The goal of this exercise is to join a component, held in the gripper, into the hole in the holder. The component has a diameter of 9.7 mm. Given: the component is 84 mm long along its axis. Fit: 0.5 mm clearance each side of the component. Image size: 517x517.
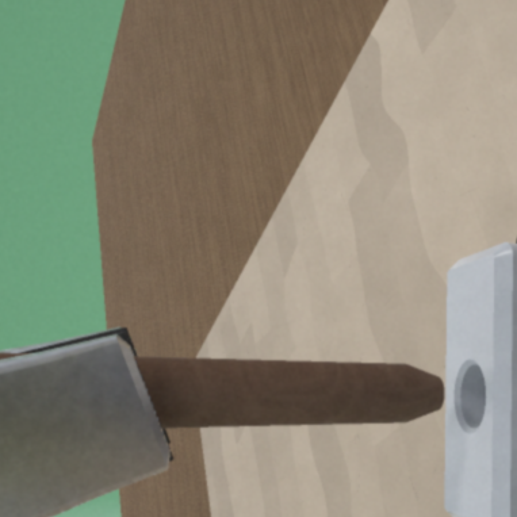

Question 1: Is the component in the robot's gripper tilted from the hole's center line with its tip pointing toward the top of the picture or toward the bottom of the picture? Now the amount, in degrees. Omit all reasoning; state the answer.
0.3° up

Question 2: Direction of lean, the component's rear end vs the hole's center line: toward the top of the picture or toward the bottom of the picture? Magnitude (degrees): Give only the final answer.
0.3° down

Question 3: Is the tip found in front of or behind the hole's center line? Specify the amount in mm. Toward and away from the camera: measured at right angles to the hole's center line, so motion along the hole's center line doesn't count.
3 mm behind

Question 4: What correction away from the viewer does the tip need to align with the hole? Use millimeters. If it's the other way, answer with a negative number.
-3

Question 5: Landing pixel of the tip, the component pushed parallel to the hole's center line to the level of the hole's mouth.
(461, 393)

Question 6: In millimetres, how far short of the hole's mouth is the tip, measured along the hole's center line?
4 mm

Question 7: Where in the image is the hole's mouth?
(469, 396)

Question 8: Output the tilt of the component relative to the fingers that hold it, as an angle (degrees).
18.9

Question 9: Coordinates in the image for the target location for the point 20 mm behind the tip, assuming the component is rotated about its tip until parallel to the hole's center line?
(314, 392)

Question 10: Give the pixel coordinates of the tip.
(437, 393)

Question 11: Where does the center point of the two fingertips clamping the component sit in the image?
(149, 391)

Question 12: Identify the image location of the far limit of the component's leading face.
(430, 393)
